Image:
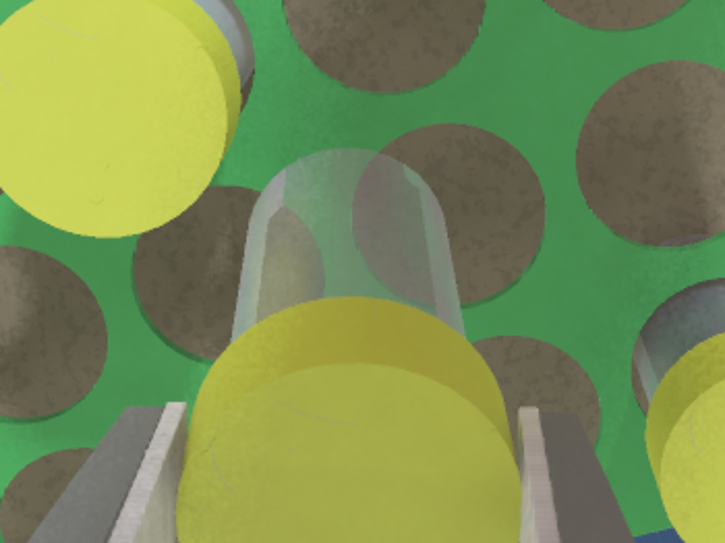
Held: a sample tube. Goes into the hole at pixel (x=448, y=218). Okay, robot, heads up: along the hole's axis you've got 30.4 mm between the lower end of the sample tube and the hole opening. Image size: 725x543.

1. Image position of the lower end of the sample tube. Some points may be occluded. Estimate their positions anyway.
[347, 238]

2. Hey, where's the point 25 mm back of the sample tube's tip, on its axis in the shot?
[348, 314]

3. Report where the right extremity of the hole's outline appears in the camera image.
[546, 225]

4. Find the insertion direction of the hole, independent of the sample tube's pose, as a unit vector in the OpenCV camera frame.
[-0.01, -0.28, 0.96]

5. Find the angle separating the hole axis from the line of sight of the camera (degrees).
17

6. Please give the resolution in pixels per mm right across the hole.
6.0

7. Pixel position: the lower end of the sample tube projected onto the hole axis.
[451, 280]

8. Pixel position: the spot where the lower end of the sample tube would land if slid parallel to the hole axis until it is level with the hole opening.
[358, 182]

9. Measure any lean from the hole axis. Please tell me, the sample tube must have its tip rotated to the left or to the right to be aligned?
To the right.

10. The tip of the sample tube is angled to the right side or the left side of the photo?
It is angled to the left side.

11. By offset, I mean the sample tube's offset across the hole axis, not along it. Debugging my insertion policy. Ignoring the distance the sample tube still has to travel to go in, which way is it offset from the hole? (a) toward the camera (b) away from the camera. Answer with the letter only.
a

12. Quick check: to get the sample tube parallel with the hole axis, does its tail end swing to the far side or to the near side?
near side

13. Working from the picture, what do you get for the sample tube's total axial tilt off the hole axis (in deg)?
6
